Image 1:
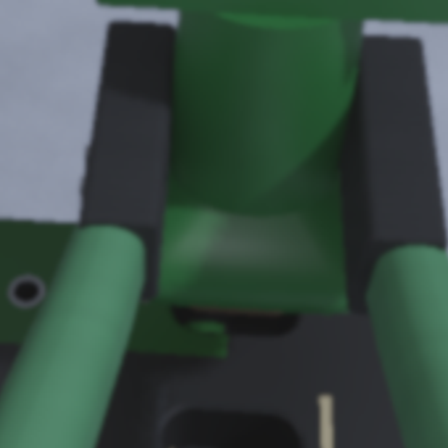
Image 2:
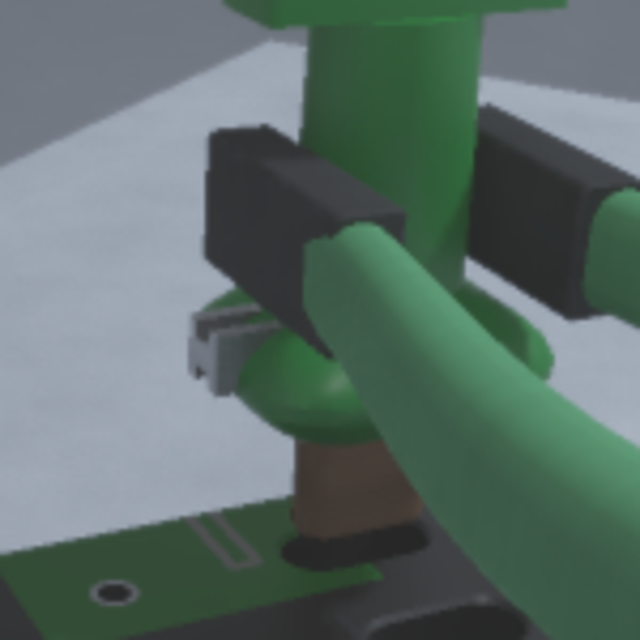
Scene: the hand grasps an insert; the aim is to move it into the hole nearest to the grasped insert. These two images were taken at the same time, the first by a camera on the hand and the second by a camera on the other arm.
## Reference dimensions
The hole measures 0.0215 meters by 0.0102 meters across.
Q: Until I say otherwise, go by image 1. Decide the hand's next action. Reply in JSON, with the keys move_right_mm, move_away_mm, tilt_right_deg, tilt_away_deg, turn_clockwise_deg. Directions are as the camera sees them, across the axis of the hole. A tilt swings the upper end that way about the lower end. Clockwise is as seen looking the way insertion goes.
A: {"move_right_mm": -0.1, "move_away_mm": 0.0, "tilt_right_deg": 0, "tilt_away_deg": 0, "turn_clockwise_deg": 0}
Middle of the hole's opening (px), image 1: (235, 304)
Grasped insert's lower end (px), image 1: (236, 293)
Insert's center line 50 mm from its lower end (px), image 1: (262, 86)
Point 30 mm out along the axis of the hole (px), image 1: (248, 198)
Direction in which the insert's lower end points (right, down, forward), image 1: [-0.01, 0.63, 0.78]
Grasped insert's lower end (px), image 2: (357, 516)
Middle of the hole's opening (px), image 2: (355, 540)
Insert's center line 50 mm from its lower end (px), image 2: (386, 157)
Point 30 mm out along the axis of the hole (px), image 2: (371, 337)
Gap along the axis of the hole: 3.7 mm
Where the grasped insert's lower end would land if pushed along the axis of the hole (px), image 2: (355, 540)
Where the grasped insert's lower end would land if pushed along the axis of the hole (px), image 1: (235, 304)
